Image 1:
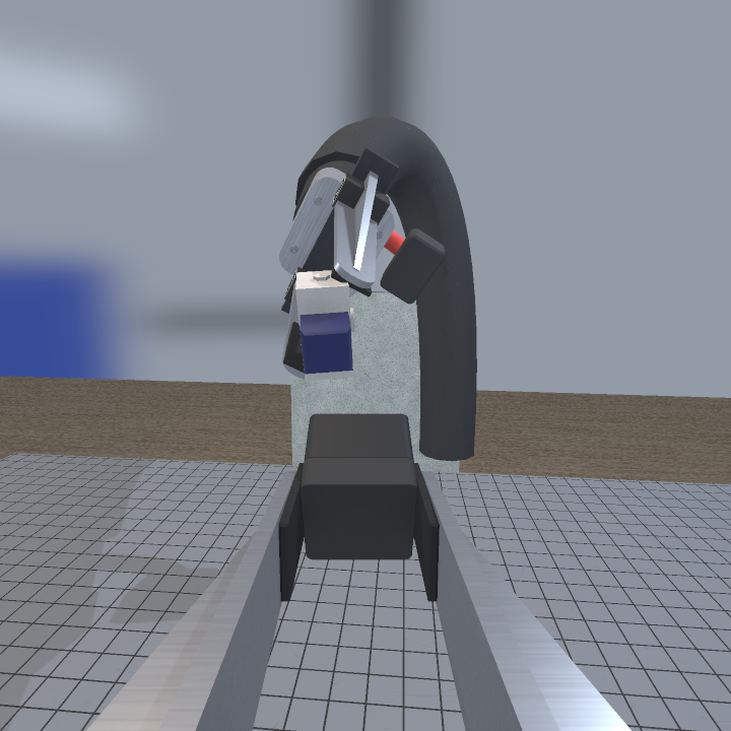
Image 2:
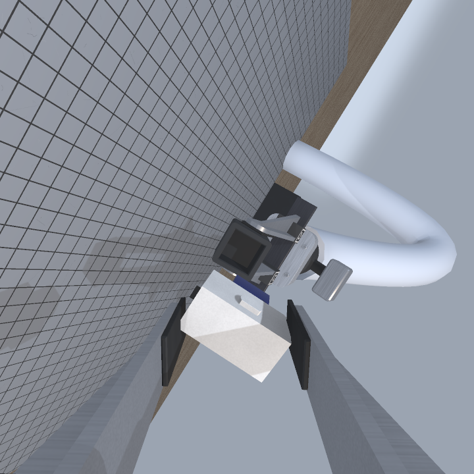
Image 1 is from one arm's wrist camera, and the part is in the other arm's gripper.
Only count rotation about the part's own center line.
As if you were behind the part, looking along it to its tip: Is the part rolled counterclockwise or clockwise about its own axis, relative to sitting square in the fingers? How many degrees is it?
clockwise, 31.0°

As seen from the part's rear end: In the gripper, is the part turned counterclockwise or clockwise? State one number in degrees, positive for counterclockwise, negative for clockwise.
-31.0

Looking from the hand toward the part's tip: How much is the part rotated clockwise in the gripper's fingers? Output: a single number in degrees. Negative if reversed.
31.0
